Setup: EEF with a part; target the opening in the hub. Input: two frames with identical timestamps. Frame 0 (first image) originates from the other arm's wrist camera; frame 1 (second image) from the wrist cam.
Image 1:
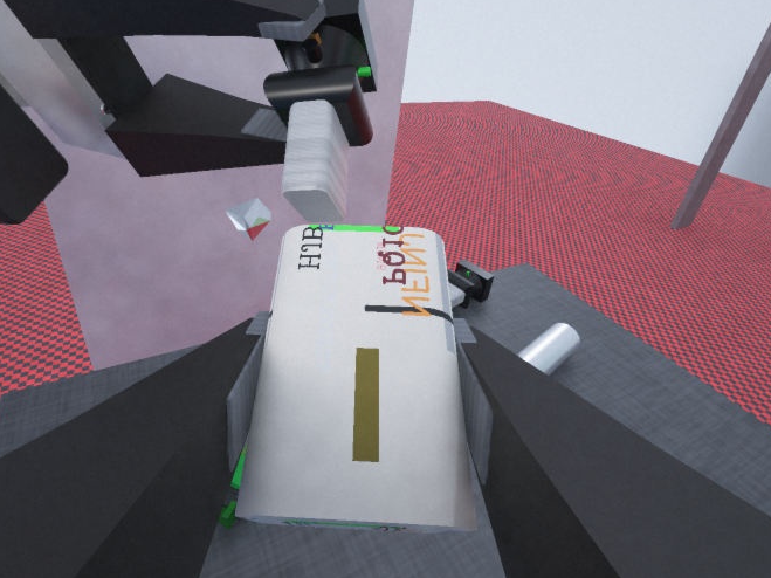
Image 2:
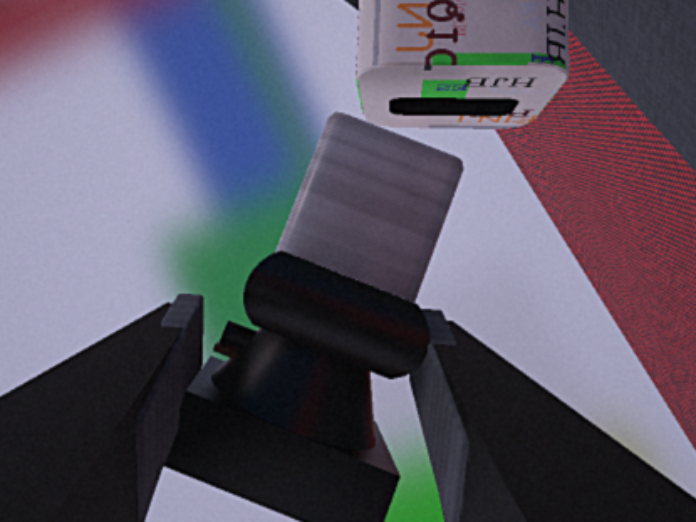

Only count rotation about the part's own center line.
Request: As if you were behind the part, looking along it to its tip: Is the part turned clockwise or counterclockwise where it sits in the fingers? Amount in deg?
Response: Clockwise, 2.0°

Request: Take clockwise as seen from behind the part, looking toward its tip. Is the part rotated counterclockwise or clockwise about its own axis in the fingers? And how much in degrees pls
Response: Clockwise, 2.0°

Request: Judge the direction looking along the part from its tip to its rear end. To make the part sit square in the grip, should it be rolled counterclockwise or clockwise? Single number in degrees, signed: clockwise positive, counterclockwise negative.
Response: 2.0
